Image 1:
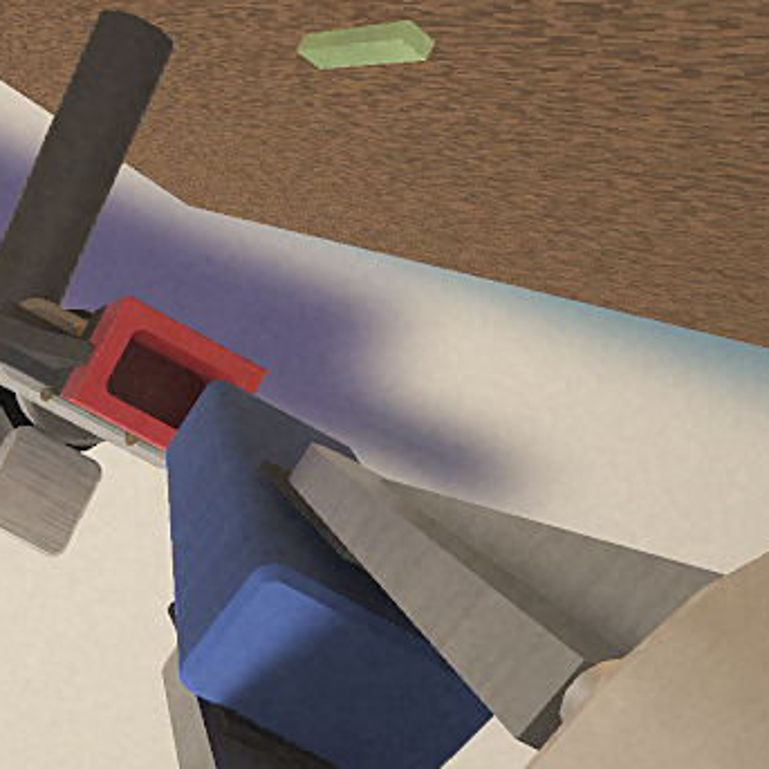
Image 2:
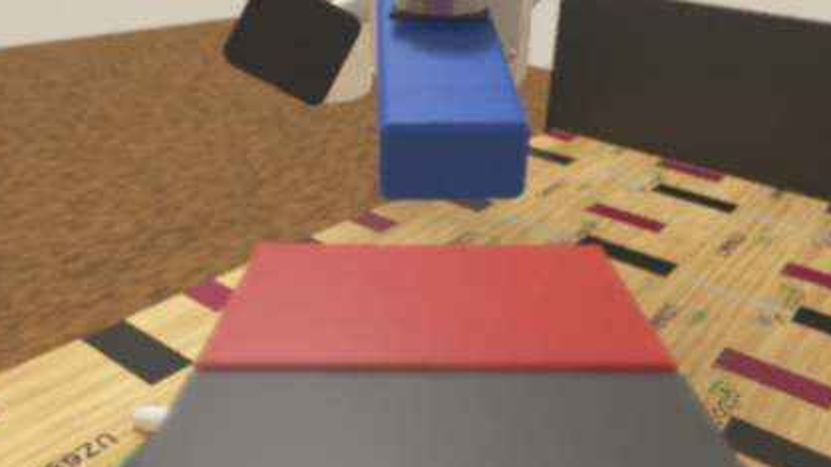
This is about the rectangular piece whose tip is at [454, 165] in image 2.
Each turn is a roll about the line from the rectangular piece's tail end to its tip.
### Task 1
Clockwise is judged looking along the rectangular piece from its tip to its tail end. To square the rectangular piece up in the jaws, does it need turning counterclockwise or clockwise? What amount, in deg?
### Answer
0 degrees
